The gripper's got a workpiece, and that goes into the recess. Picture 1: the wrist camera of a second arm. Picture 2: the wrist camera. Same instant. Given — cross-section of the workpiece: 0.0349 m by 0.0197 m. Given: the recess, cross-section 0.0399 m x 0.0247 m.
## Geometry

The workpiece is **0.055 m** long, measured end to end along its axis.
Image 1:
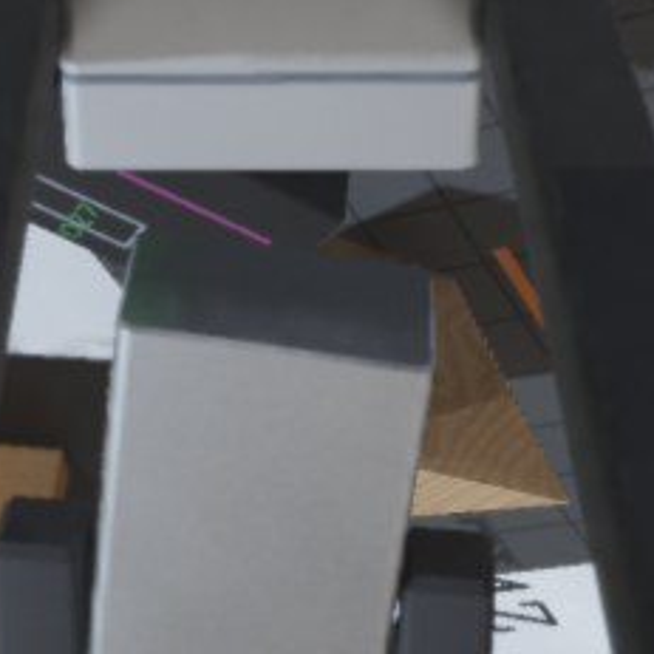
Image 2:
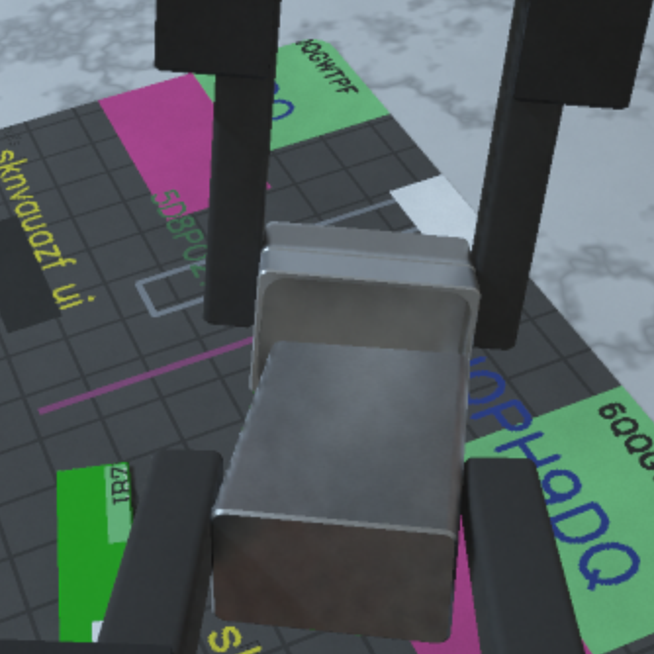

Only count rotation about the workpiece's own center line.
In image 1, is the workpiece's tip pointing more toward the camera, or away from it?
Toward
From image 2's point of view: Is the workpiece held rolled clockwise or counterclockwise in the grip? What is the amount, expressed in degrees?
Clockwise, 1°
